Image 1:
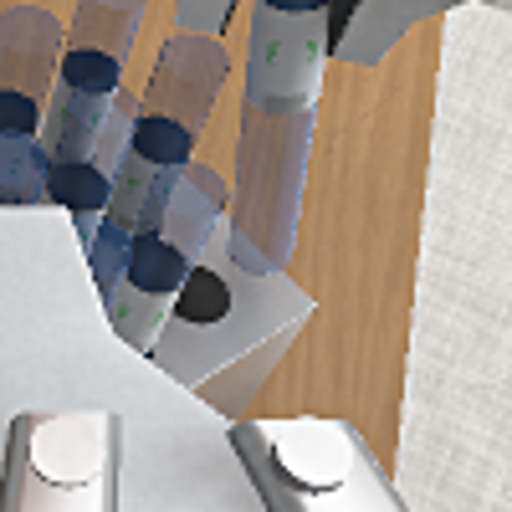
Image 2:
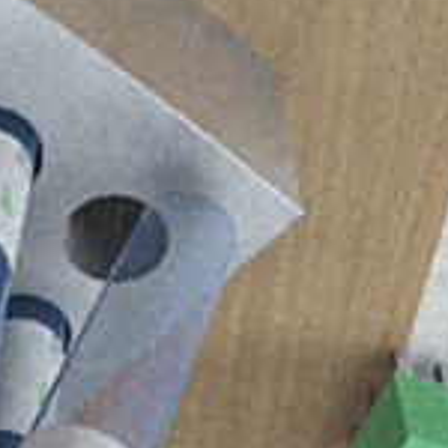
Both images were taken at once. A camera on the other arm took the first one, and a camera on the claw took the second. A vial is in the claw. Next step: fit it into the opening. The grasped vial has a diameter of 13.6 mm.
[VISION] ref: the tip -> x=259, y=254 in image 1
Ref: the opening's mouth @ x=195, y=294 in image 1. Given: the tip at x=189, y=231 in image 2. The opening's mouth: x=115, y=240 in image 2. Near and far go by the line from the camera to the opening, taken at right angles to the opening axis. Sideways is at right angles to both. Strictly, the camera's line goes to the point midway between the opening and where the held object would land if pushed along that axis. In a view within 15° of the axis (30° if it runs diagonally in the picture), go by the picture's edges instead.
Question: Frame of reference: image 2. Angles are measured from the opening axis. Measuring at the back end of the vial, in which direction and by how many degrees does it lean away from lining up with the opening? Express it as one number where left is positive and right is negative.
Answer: +14°
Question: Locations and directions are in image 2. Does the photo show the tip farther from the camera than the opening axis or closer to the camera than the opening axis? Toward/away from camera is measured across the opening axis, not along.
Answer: Closer
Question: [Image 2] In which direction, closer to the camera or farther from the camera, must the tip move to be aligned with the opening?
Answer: Farther
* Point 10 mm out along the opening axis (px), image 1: x=208, y=269
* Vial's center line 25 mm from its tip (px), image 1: x=269, y=178
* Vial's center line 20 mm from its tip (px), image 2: x=152, y=310
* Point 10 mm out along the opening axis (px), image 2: x=112, y=277
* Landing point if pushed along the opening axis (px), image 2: x=188, y=196
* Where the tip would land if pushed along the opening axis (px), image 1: x=245, y=278
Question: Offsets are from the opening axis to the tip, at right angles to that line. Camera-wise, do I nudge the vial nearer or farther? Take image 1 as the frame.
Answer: nearer
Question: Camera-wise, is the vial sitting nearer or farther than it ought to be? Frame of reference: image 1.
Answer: farther
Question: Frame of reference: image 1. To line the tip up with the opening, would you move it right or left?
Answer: Left
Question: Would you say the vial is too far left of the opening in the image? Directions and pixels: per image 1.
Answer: No
